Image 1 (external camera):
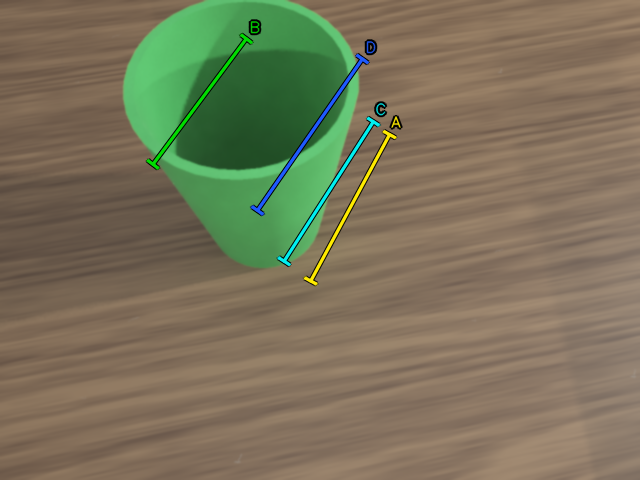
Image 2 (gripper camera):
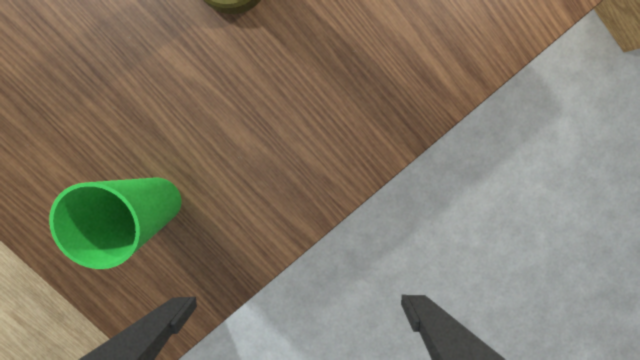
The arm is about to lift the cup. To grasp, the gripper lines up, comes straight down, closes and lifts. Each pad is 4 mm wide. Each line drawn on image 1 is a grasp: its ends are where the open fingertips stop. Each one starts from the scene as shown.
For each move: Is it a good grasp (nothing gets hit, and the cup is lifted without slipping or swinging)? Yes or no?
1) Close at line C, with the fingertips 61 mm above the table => No
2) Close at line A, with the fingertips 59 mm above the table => No
